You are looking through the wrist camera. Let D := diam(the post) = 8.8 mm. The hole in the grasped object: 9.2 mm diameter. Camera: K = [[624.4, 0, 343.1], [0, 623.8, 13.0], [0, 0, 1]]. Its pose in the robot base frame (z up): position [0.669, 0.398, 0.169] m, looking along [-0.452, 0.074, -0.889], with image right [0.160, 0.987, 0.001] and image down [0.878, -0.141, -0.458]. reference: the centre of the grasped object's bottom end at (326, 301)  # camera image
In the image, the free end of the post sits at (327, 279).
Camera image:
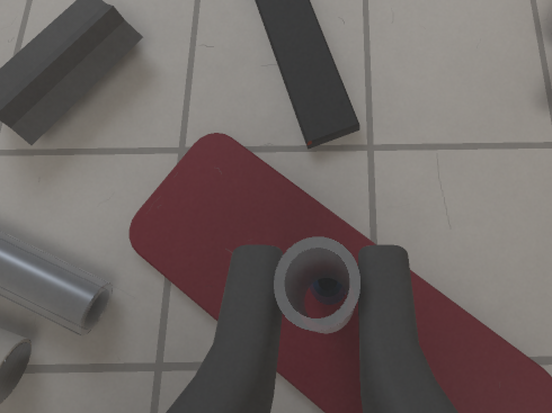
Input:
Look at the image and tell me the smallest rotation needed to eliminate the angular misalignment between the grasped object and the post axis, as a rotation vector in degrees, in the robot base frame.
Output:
[0, 0, 0]
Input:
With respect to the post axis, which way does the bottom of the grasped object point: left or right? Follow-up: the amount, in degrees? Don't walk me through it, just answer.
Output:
0°
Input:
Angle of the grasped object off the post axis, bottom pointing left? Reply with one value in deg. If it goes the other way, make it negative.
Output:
0
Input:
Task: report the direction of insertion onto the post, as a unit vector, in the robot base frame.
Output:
[0.00, 0.00, -1.00]
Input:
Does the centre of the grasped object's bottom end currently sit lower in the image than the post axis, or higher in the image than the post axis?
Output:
Lower
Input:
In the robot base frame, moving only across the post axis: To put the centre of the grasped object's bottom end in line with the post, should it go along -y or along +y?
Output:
+y
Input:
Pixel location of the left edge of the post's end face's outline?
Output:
(312, 279)
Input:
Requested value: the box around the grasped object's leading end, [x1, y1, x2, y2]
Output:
[297, 270, 354, 333]
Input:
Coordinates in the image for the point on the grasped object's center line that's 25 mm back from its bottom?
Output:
(322, 293)
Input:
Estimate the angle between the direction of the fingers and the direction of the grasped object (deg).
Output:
52
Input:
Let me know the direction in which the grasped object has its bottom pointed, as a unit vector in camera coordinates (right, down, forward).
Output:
[0.00, 0.46, 0.89]
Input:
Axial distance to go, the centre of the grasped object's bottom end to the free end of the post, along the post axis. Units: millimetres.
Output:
Unclear when looking along the axis: about 0 to 10 mm. A side view would help.
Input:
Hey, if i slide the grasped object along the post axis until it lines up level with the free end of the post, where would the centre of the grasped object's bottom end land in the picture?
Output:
(326, 301)
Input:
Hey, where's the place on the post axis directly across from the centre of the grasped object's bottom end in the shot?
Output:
(327, 278)
